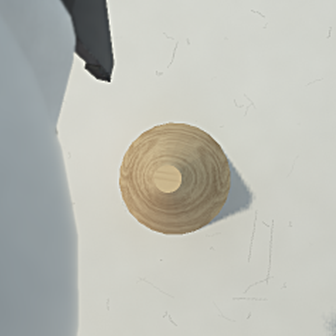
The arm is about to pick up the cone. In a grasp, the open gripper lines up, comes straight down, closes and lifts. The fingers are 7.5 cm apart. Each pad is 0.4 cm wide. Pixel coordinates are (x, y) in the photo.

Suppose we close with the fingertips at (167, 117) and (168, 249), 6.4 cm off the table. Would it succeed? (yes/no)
yes
